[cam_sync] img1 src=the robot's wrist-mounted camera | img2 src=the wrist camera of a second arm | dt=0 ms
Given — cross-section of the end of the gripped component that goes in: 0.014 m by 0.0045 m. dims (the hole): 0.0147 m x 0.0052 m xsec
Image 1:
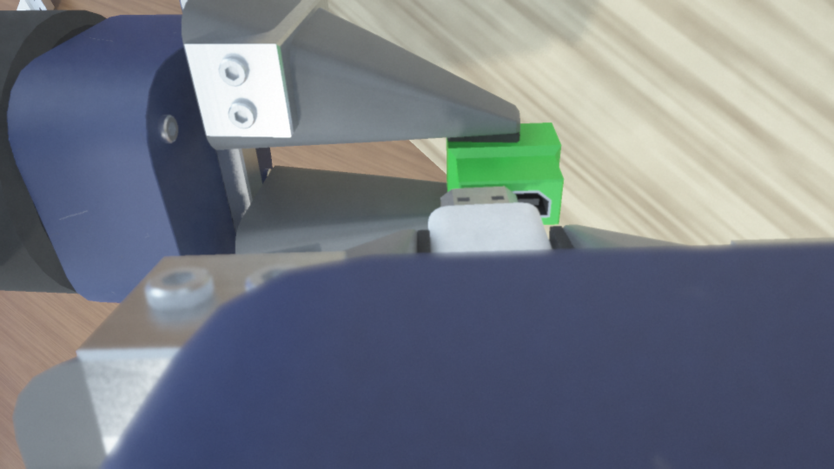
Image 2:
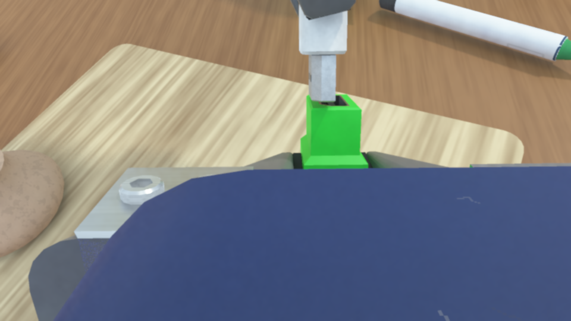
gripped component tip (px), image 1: (477, 197)
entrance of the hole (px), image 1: (510, 204)
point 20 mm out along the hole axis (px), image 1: (525, 268)
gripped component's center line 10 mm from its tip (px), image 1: (484, 226)
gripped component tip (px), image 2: (320, 97)
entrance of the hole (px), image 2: (331, 100)
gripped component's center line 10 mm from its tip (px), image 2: (321, 48)
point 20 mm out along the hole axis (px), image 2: (333, 5)
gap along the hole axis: 2 mm
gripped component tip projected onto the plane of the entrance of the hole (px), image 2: (320, 105)
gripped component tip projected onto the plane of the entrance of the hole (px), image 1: (477, 192)
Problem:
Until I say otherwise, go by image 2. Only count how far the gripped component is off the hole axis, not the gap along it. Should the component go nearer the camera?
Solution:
No
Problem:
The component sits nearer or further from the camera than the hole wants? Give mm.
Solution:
Nearer, 7 mm.
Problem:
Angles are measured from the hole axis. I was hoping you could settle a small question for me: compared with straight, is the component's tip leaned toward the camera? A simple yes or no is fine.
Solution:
Yes
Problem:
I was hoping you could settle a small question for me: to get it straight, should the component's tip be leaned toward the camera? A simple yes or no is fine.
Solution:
No
